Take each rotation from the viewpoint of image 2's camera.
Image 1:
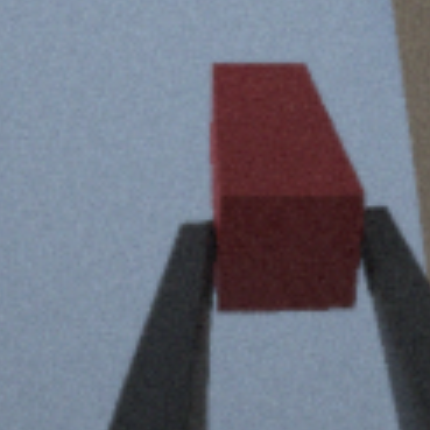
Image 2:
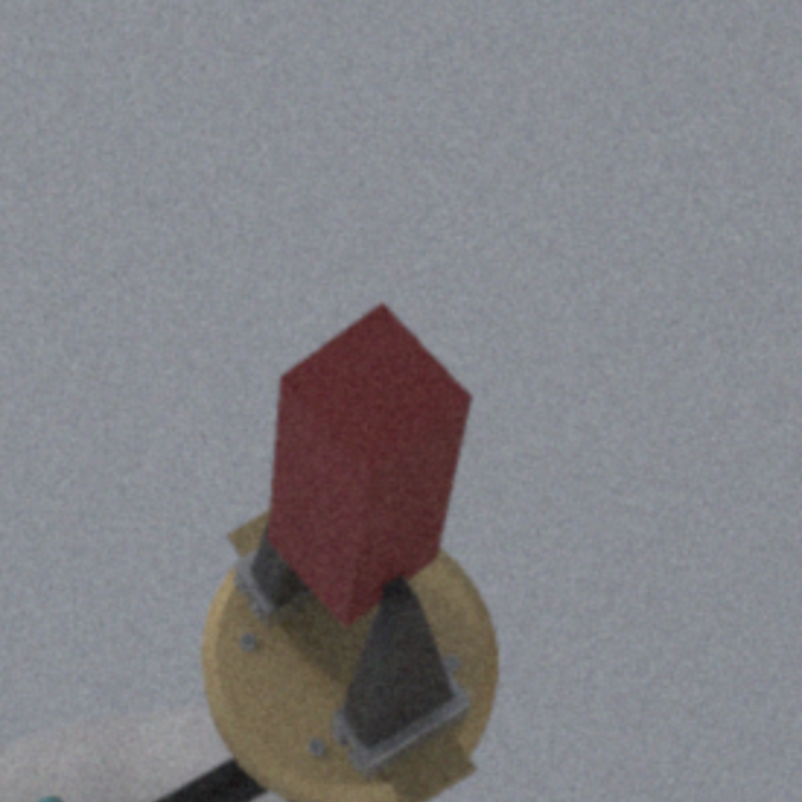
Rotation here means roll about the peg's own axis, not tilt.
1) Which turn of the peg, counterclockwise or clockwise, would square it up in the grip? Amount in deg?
Clockwise, 7°
